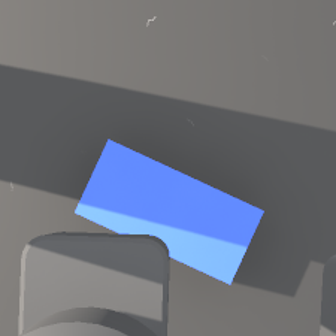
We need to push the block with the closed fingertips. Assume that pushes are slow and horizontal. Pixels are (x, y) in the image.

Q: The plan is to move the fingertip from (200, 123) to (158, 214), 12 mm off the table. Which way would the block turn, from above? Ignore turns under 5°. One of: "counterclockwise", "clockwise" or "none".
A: counterclockwise
